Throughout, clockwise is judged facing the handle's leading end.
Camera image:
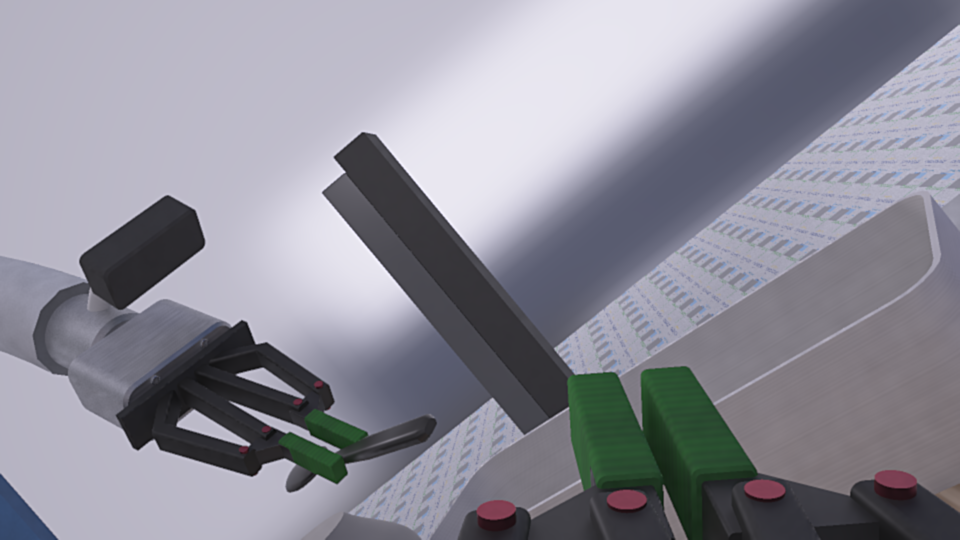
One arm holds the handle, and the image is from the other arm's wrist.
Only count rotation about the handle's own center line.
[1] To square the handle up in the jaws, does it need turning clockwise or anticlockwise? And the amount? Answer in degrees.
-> Clockwise, 16°
